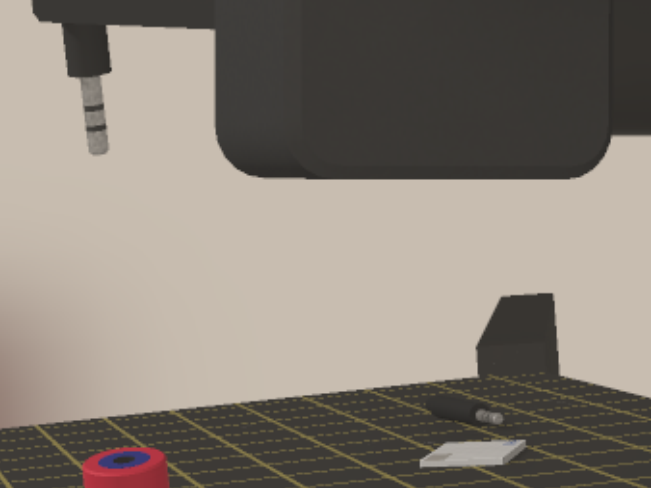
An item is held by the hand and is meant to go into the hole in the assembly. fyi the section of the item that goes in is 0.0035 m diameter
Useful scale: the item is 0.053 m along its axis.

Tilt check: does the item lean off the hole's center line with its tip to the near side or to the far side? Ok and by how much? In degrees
far side, 1.5 degrees
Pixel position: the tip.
(99, 153)
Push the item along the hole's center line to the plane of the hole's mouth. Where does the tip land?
(132, 460)
